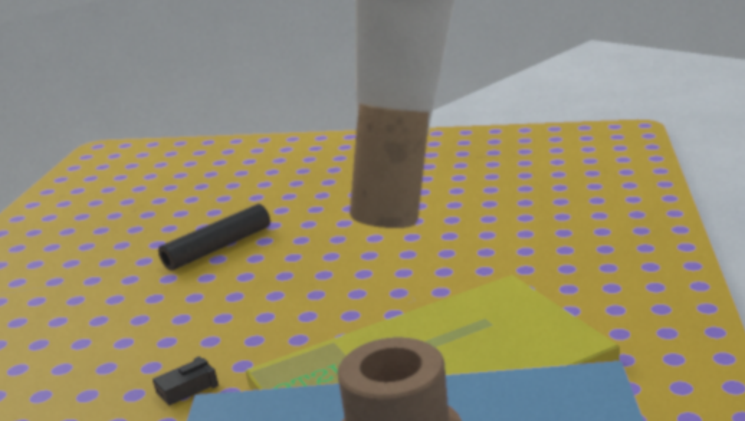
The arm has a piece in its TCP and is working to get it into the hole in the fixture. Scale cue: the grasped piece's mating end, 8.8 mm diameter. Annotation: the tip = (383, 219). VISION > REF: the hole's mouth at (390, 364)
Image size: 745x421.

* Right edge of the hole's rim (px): (422, 360)
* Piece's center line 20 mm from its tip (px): (399, 57)
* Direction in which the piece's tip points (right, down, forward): [-0.12, 0.93, 0.35]
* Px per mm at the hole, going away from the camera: 3.9
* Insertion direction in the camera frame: [0.06, 0.85, 0.52]
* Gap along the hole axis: 24 mm
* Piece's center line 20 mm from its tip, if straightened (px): (366, 62)
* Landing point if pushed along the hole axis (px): (401, 372)
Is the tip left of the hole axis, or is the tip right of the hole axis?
Right
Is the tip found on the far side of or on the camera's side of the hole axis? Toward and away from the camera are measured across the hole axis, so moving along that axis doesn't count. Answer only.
Camera's side
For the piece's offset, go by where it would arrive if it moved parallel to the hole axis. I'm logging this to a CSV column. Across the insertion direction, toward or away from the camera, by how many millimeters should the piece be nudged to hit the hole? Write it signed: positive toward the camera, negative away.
-2
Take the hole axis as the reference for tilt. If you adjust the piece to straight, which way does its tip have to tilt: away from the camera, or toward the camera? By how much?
Away from the camera, 9 degrees
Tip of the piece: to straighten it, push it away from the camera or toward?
Away
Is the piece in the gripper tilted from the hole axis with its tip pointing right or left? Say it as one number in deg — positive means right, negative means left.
-12
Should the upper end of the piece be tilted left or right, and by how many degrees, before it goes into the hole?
Left, 12 degrees
